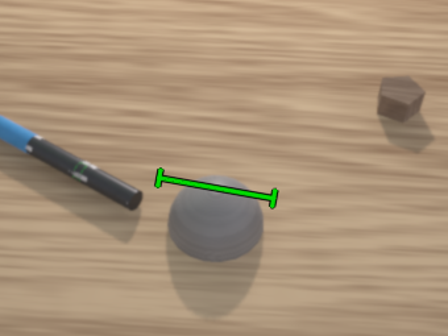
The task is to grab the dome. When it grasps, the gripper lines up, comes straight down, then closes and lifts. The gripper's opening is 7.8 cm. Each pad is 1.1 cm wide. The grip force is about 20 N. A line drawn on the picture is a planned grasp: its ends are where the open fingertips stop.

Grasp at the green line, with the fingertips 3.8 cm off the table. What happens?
The fingers miss it, and close on air.
